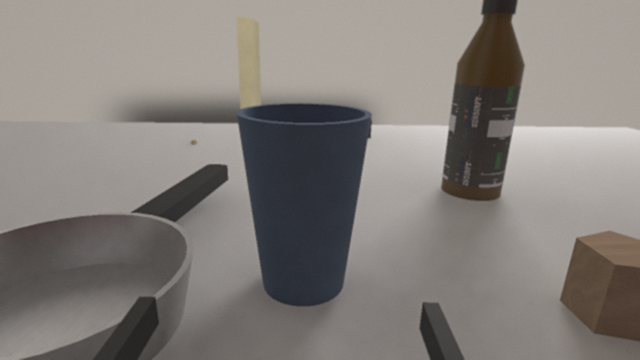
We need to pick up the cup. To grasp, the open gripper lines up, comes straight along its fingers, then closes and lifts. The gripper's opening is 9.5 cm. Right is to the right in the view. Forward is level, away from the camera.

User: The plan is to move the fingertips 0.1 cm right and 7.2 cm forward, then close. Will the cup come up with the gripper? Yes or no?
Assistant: No
